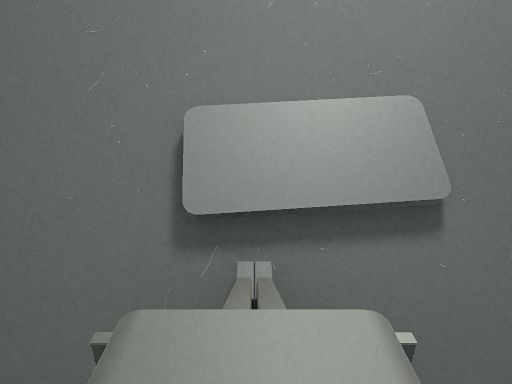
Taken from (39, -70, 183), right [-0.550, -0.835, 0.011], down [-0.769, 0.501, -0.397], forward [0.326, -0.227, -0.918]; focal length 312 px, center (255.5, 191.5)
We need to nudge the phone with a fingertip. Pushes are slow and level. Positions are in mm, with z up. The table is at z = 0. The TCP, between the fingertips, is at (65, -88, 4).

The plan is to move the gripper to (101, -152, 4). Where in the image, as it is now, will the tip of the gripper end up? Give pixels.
(307, 164)

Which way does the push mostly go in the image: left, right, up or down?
up

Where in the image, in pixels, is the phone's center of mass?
(310, 153)

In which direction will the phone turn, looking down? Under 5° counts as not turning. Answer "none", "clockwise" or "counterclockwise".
none

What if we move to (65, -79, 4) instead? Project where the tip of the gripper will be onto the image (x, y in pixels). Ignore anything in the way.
(240, 275)

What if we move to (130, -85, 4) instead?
(194, 182)

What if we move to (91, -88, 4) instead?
(230, 230)
